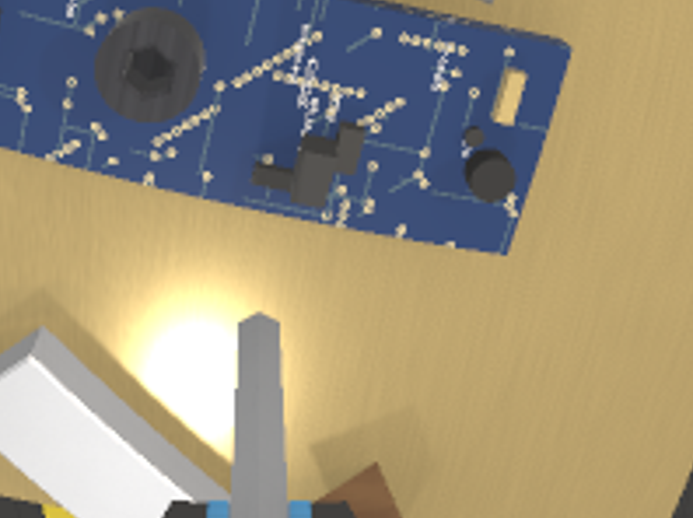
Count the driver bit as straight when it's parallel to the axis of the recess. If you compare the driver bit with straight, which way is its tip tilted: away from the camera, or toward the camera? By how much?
Away from the camera, 4 degrees
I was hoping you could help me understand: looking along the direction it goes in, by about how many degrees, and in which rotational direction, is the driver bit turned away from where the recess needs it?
13° counterclockwise
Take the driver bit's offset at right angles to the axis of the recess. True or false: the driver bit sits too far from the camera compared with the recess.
True
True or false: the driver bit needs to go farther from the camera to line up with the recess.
False
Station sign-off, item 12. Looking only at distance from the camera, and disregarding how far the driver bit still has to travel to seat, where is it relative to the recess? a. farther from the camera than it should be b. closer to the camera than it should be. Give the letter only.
a
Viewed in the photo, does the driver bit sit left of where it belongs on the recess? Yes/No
No
